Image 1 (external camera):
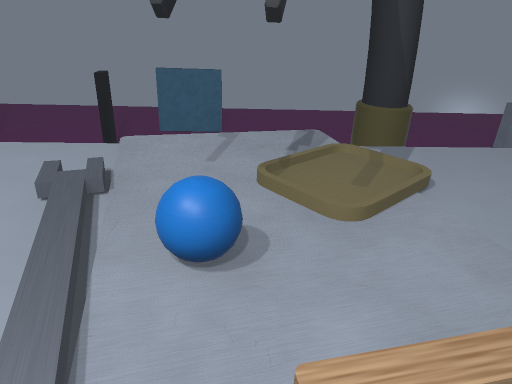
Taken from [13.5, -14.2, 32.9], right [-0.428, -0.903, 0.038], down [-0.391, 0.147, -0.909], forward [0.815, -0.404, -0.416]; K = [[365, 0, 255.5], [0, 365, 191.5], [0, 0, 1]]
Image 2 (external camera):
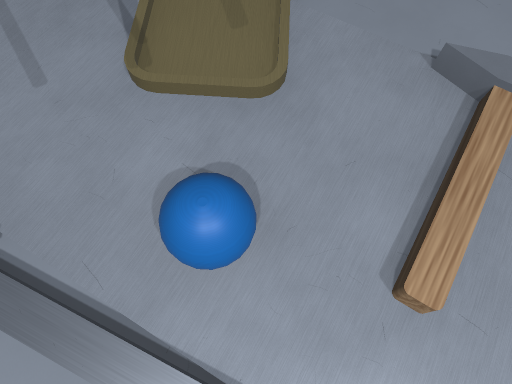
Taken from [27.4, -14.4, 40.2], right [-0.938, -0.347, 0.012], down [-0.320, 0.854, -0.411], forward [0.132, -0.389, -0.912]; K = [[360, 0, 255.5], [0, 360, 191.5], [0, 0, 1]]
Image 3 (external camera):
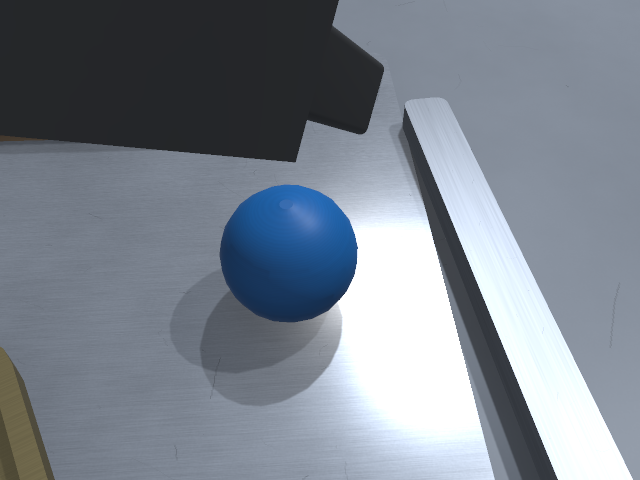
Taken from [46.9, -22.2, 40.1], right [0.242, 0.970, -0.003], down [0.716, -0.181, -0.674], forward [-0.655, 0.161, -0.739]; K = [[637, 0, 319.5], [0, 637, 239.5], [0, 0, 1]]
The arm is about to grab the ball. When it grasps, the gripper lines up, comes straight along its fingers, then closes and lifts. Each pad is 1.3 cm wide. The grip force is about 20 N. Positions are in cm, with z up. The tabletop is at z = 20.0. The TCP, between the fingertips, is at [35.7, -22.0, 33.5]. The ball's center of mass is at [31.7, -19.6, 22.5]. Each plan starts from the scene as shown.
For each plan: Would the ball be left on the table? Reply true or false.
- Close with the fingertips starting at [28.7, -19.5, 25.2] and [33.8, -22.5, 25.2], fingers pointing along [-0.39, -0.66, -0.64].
true
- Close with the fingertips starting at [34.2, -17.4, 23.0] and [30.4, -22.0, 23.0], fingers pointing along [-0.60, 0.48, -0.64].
false
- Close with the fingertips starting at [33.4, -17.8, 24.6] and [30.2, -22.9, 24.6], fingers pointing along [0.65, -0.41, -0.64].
true
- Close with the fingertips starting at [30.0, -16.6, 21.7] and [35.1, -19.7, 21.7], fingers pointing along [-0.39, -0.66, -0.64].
true
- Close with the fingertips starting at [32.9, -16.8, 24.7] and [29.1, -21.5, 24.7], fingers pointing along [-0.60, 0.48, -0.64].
true
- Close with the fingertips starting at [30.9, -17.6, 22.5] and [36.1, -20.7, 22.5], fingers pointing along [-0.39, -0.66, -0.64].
true
